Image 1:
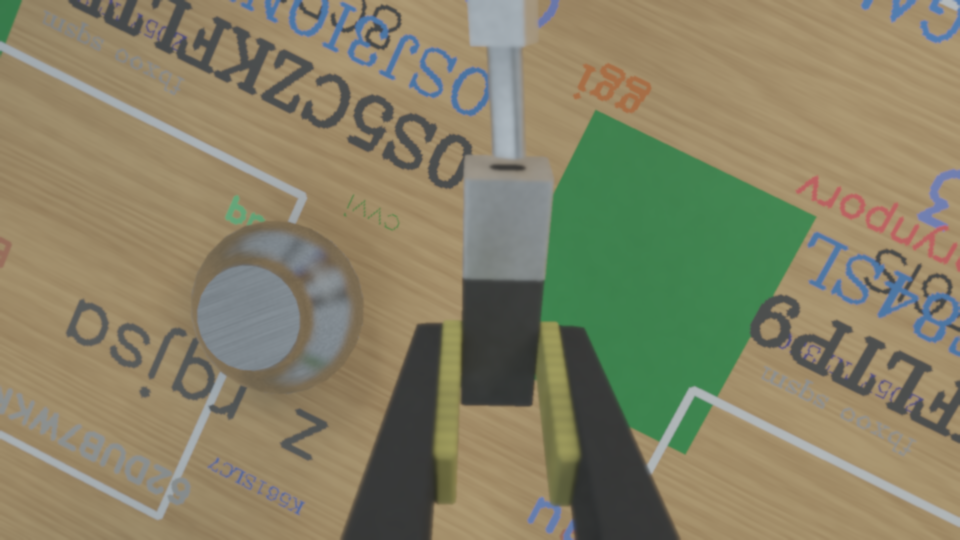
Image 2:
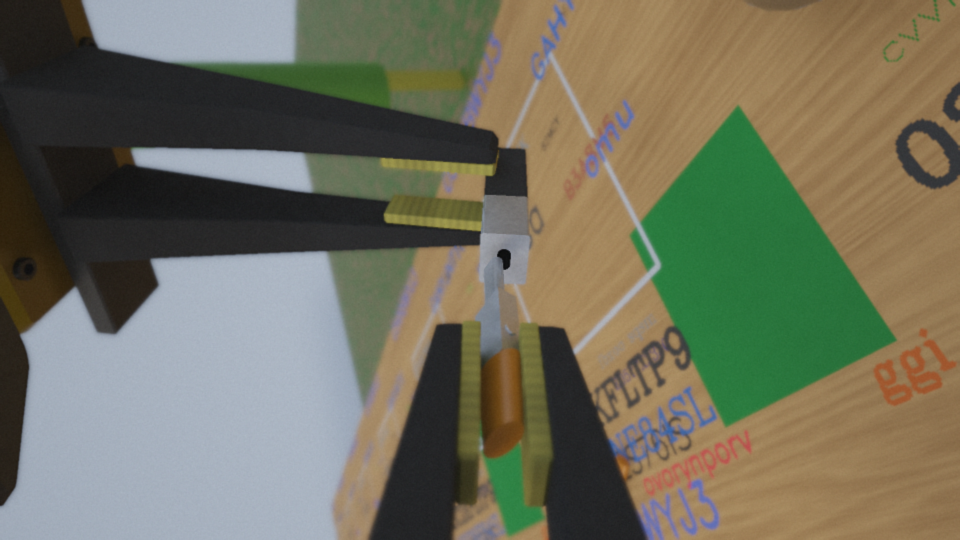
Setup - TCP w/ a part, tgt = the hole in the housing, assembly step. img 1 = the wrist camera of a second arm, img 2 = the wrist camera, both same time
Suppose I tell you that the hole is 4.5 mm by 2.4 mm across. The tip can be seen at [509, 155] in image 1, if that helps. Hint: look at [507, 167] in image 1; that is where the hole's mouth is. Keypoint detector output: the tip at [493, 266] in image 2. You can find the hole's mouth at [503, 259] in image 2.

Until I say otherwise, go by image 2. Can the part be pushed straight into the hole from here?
Not yet. Swing the part's rear end 3 deg left and 5 deg away from the camera, pivoting on its tip. Roll it 30 deg counterclockwise, as seen from its rear end. Shift the part 2 mm right. Then guide it straight in.
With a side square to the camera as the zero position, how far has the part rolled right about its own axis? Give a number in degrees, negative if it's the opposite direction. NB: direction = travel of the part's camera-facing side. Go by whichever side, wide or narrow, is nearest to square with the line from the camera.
36
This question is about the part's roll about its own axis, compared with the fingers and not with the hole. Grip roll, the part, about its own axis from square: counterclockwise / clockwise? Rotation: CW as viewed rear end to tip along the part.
clockwise
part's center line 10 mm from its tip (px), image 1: [505, 67]
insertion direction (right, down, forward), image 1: [-0.03, 0.87, 0.50]
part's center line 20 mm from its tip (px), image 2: [497, 336]
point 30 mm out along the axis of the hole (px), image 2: [501, 386]
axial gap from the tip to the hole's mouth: 2 mm
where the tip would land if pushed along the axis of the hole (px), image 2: [493, 258]
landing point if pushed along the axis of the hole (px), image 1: [508, 172]
